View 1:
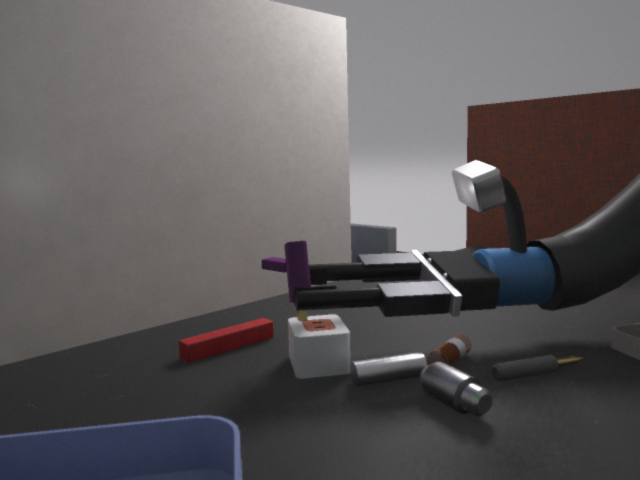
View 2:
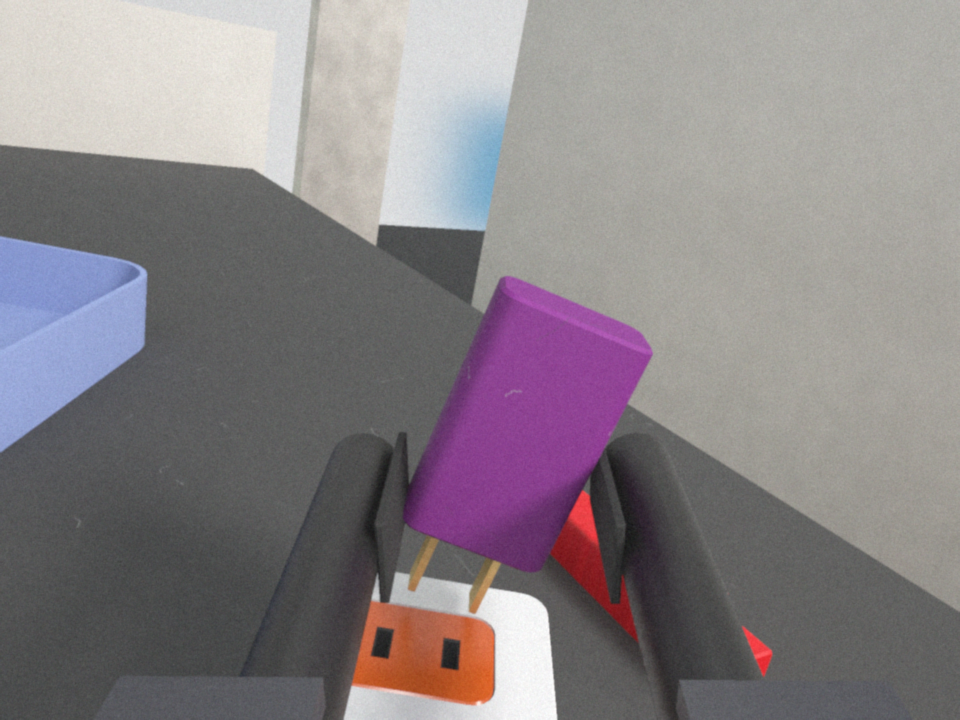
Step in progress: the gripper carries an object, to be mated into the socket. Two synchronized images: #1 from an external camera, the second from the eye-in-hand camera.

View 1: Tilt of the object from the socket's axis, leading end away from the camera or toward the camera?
toward
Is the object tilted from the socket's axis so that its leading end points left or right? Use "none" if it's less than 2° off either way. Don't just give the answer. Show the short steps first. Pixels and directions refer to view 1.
Leading end at (302, 320)
50 mm back along its center line: (296, 257)
If it were straight, that would be at (300, 258)
The difference has a component of 4.0 px left
At about 1.27 px/mm, that's 4.0 / 1.27 = 3.1 mm
Its tail end leans asin(3.1 / 50) = 4° that way, so its leading end points right
Answer: right
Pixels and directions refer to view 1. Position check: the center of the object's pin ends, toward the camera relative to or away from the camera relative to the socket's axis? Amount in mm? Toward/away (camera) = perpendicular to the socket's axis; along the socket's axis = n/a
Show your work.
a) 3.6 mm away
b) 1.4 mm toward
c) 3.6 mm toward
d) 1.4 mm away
View 1: leading end at (302, 320), socket at (318, 324)
View 2: leading end at (441, 593), socket at (416, 648)
Let g be the gap along the axis, d the offset away from view 1's camera, and s the offset to the right in view 1
s ≈ -12.6 mm
In view 1 it looks 3.8 mm out along the axis: 0.95 g + 0.3 d = 3.8
In view 2 it looks 2.8 mm across the axis (right is positive): 0.99 d - 0.11 s = 2.8
Solving: g = 3.5 mm, d = 1.4 mm
Answer: d
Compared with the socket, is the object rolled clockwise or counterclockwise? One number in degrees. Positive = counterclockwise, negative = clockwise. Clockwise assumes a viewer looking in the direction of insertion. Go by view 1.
0
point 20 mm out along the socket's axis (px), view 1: (317, 300)
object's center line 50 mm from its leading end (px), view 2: (547, 373)
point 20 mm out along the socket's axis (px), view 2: (434, 556)
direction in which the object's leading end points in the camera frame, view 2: [-0.39, 0.87, 0.29]
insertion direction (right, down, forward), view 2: [-0.18, 0.92, 0.34]
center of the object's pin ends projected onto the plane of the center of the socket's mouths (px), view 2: (438, 608)
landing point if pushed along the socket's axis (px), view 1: (302, 324)
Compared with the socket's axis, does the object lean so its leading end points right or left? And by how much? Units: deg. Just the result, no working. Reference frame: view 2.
left, 12°
